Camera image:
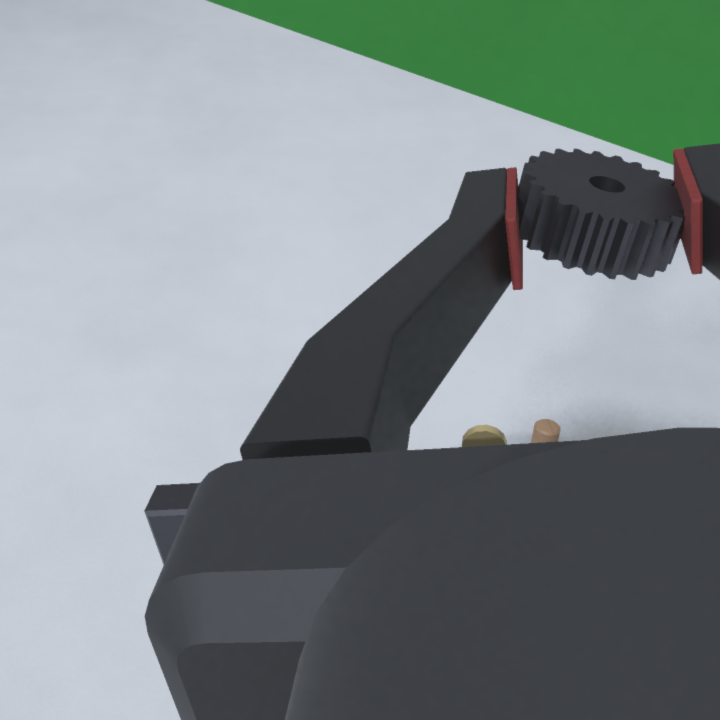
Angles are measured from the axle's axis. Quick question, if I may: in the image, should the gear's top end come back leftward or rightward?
It should come back 5° leftward.
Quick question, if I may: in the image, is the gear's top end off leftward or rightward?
It is off 5° rightward.
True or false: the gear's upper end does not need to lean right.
true
